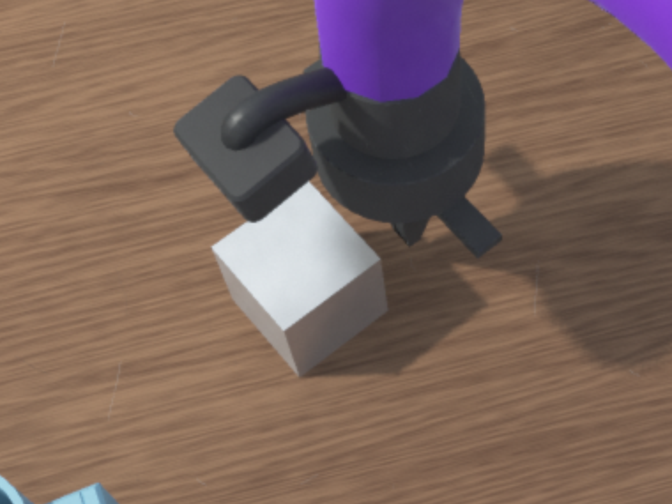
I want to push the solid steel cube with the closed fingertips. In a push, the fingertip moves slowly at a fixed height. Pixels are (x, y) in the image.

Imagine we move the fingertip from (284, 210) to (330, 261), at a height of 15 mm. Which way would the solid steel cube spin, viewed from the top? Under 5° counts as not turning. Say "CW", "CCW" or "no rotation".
CW
